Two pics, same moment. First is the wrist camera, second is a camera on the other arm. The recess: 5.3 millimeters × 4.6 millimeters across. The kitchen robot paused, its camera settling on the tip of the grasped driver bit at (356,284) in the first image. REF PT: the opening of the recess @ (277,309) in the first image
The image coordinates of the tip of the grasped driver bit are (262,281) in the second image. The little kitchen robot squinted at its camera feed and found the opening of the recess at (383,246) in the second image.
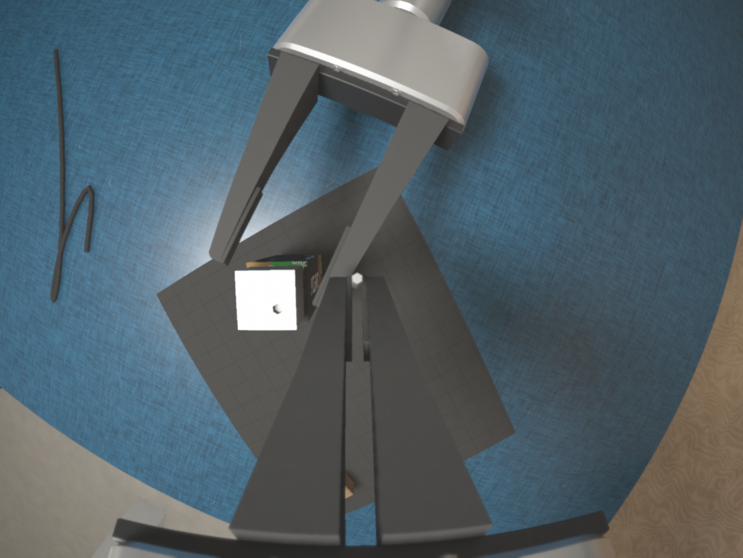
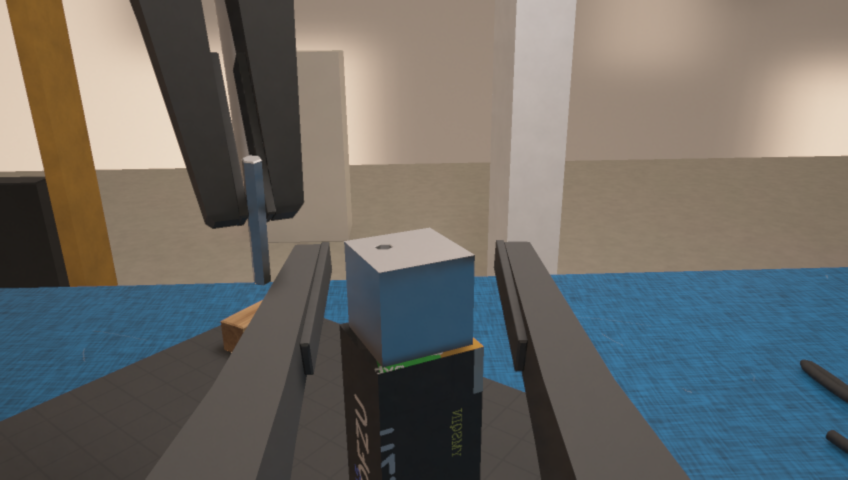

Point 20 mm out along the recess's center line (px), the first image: (268,317)
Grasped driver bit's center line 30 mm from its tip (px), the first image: (357,279)
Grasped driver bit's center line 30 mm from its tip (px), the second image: (252,171)
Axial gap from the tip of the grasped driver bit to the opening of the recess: 0.5 mm
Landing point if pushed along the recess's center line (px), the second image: (262,283)
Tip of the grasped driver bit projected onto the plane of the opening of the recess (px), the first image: (356,284)
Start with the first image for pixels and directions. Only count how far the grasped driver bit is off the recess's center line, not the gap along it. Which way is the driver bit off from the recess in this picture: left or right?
right
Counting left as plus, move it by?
37.8 mm
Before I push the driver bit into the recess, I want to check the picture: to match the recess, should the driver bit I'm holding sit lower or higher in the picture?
lower
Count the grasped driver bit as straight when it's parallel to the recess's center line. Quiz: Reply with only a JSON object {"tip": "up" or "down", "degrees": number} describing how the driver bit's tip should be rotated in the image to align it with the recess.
{"tip": "up", "degrees": 11}
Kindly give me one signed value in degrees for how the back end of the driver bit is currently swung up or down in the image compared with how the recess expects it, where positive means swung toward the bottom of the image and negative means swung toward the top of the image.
-11°
